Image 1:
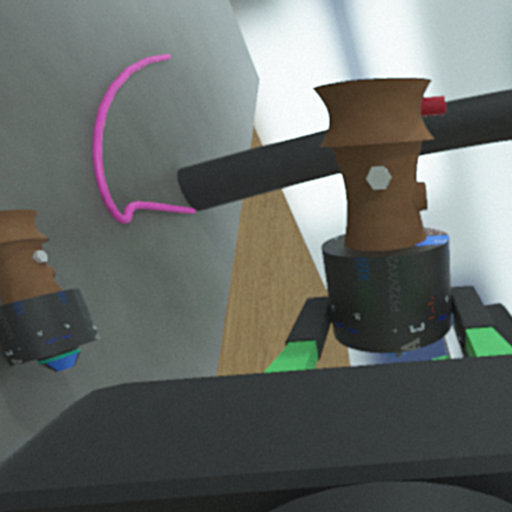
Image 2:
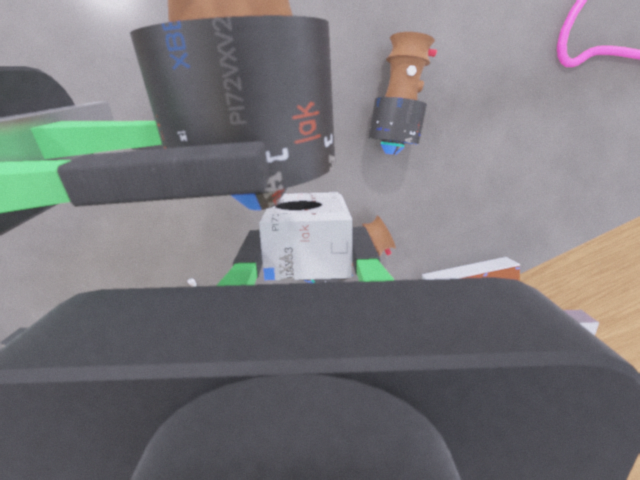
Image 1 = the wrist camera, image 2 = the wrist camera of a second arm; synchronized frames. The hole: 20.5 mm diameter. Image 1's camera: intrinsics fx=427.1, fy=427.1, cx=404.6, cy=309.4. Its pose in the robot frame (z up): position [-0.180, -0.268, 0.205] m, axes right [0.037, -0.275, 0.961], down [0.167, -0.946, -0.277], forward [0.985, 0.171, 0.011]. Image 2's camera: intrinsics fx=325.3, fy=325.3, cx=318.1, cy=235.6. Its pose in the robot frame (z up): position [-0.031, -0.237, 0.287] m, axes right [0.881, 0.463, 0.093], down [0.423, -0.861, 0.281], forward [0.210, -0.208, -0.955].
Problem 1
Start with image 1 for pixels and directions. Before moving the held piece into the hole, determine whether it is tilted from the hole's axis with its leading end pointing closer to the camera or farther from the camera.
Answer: farther

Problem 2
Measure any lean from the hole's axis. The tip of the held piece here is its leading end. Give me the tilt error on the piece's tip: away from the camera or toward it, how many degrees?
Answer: Away from the camera, 5°

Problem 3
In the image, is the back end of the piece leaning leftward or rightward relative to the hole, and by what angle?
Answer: Rightward, 8°

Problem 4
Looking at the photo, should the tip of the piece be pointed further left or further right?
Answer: It should be pointed further right.

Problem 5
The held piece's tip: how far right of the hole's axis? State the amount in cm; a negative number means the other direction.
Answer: 4.68

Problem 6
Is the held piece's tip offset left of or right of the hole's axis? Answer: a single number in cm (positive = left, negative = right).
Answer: -4.68

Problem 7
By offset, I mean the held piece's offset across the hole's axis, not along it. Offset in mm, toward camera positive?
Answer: 20.9 mm

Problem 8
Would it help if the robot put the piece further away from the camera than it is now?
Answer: Yes
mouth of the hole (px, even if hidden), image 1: (274, 399)
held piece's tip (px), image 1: (394, 351)
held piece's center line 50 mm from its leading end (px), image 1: (382, 207)
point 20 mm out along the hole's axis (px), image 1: (256, 353)
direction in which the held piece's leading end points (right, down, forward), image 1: [0.07, 0.92, 0.38]
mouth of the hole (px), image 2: (299, 205)
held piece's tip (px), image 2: (262, 204)
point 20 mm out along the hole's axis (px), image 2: (296, 157)
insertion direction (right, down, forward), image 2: [0.03, 0.95, 0.31]
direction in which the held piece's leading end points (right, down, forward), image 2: [0.07, 0.88, 0.46]
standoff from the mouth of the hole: 1.21 cm
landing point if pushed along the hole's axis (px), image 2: (265, 246)
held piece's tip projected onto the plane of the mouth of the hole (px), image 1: (402, 380)

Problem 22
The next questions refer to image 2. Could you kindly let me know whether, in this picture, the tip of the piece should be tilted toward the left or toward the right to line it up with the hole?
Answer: The tip should be tilted toward the left.

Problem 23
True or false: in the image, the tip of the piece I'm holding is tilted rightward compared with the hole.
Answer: True
